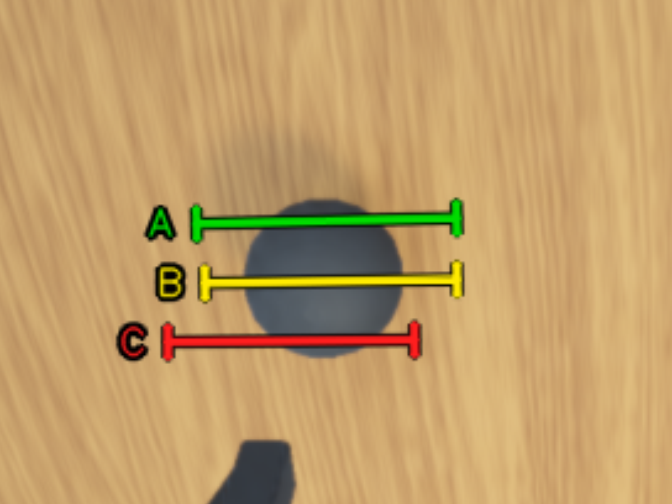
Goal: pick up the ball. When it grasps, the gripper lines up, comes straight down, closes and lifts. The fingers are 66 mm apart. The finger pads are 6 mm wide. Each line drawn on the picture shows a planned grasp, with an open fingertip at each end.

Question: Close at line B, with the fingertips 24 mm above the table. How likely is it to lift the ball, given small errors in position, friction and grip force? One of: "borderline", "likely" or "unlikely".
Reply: likely
